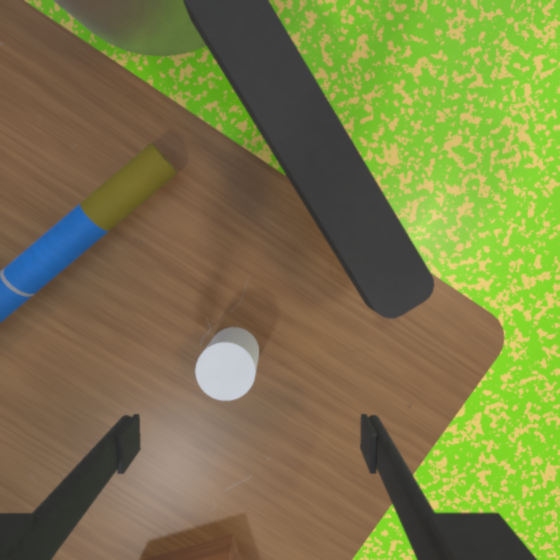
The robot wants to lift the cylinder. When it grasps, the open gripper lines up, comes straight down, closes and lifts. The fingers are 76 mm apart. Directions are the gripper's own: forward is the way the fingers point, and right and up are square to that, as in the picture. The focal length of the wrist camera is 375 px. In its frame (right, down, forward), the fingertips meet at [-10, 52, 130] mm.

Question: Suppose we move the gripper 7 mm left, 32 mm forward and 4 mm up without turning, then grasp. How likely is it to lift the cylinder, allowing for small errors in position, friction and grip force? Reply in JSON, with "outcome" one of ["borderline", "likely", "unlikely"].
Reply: {"outcome": "borderline"}

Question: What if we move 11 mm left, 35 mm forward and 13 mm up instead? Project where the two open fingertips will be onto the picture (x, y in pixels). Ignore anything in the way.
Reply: [144, 364] and [318, 364]

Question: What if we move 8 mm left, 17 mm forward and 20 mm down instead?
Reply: [137, 458] and [329, 458]
